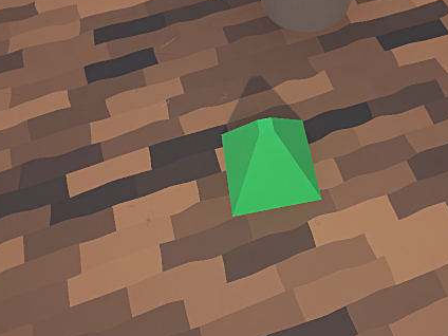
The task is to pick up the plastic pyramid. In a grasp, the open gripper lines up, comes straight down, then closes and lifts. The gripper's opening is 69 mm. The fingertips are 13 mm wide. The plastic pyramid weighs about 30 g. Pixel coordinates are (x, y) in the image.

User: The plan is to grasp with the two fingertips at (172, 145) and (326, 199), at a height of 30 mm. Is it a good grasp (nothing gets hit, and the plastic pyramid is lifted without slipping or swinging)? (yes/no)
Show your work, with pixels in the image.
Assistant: Way in: clear.
The fingers overlap it by 6 mm from their tips.
They meet a corner or a slope.
That's too steep for friction to hold.
Answer: no
